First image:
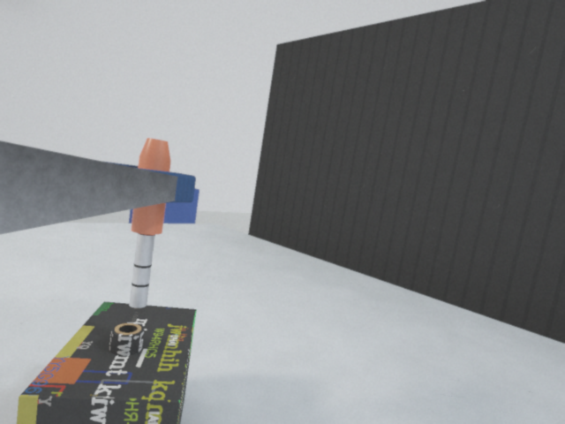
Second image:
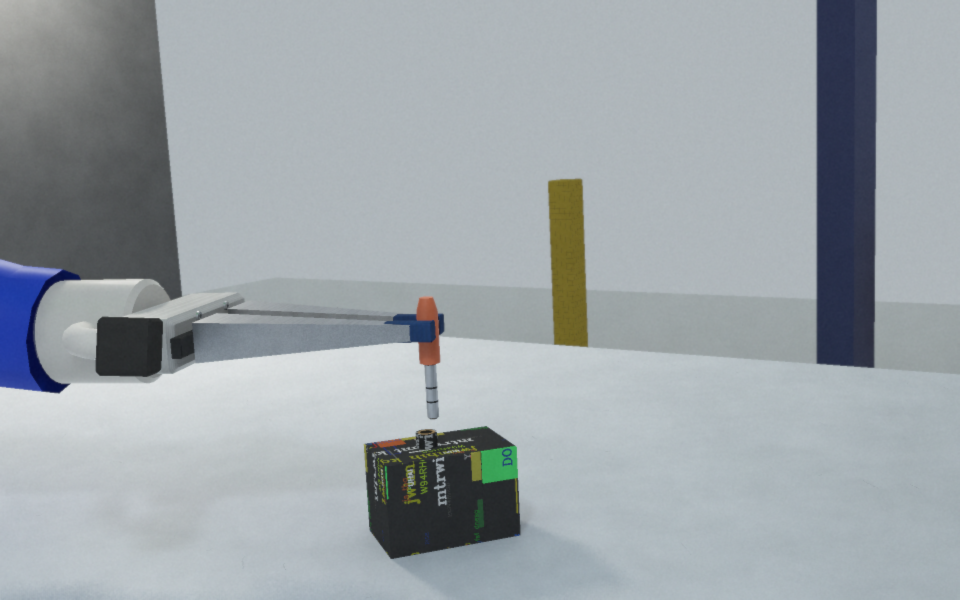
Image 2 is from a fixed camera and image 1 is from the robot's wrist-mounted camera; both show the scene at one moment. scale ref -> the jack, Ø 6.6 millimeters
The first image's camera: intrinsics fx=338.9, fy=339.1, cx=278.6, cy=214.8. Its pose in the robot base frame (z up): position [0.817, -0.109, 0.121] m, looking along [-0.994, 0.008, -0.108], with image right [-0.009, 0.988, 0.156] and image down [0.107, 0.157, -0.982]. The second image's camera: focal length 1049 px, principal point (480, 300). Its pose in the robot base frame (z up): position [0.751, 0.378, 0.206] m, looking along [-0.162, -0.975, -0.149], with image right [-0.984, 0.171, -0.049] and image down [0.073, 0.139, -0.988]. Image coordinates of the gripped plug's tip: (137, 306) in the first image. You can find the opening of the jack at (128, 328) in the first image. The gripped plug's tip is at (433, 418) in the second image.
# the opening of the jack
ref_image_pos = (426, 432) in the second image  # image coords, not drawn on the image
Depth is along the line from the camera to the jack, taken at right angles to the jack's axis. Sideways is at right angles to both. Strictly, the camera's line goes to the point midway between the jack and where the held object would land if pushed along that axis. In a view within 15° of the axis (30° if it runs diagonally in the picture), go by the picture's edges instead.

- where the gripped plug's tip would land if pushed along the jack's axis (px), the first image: (135, 324)
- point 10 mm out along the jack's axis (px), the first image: (131, 303)
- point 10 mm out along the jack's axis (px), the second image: (425, 413)
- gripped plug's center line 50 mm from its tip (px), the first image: (152, 178)
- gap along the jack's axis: 7.3 mm
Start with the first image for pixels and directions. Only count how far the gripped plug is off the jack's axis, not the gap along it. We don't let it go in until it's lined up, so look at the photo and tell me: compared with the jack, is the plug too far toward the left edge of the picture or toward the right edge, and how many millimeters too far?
Toward the right edge, 2.5 mm
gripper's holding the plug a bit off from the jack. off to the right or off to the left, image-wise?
to the right
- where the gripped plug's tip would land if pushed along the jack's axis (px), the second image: (434, 431)
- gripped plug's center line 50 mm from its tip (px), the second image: (427, 324)
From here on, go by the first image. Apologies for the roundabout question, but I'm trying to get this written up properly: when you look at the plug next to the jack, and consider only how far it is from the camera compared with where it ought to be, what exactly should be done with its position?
Move it closer to the camera
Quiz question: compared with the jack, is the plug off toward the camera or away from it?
Away from it
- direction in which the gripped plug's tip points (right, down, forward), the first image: [-0.16, 0.98, 0.11]
